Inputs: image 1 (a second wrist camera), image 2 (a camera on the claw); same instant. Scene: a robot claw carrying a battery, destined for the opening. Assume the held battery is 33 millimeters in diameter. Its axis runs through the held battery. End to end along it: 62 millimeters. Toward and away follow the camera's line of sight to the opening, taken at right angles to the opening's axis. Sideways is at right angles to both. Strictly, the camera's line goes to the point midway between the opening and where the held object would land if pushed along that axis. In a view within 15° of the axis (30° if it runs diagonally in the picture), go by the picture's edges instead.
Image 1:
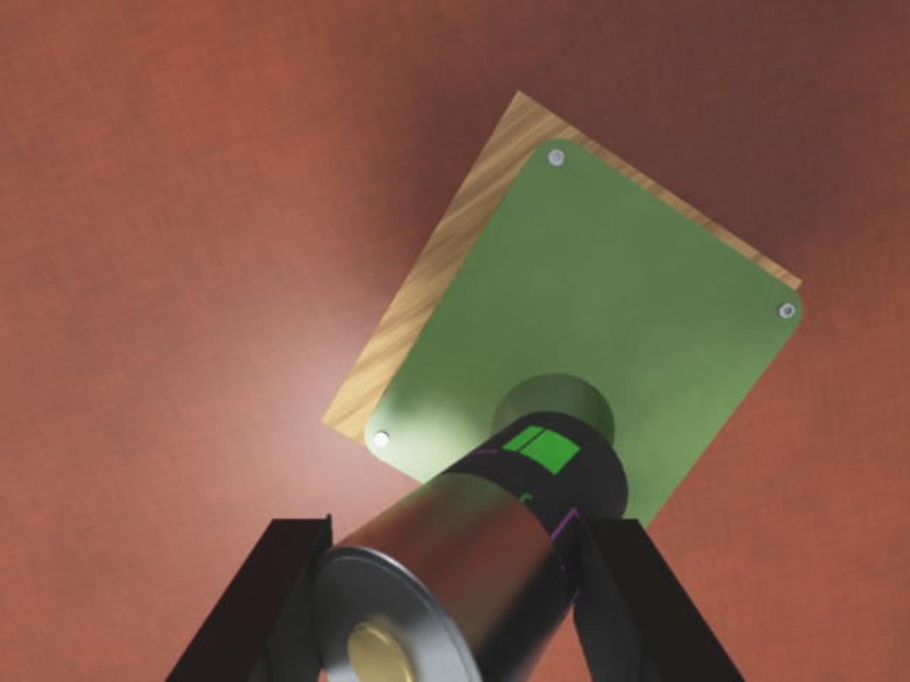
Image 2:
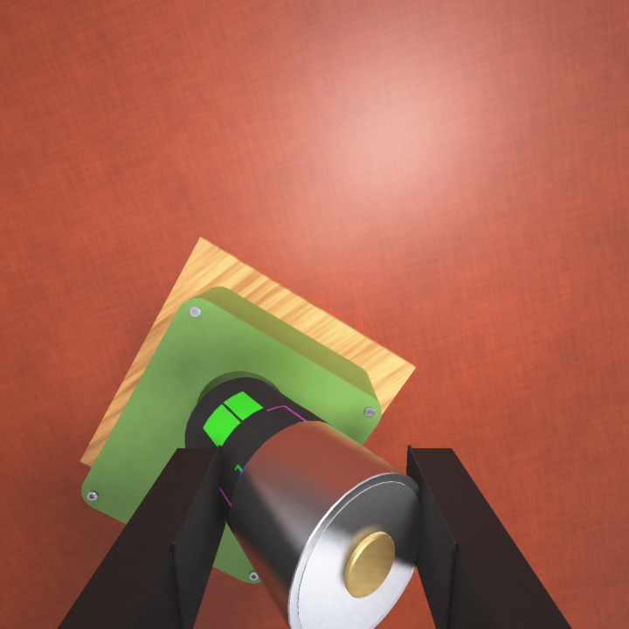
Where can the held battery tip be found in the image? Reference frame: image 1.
(557, 476)
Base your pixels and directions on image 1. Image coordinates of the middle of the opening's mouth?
(552, 433)
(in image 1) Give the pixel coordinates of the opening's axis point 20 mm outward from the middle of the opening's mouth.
(570, 465)
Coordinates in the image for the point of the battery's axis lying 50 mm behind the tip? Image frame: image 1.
(432, 610)
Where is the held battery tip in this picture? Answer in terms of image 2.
(237, 427)
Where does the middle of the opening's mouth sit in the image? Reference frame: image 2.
(242, 414)
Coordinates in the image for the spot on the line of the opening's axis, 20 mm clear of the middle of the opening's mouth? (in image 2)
(229, 445)
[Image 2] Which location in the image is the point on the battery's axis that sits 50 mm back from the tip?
(331, 524)
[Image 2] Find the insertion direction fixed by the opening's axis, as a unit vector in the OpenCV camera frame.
[0.00, -0.21, 0.98]
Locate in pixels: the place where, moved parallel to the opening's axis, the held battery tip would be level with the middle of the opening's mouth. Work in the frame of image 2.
(246, 403)
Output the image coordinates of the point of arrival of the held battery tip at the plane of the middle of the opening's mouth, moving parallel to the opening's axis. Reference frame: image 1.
(544, 449)
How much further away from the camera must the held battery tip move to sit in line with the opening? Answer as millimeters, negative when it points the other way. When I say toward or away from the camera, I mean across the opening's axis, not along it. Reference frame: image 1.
-3.1
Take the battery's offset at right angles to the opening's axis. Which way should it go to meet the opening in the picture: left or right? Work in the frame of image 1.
Right
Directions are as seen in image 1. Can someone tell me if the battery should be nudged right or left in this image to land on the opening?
It should be nudged right.
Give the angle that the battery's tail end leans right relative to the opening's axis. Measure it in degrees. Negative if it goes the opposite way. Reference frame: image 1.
-31
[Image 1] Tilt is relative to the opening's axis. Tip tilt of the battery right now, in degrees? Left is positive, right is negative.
-31°
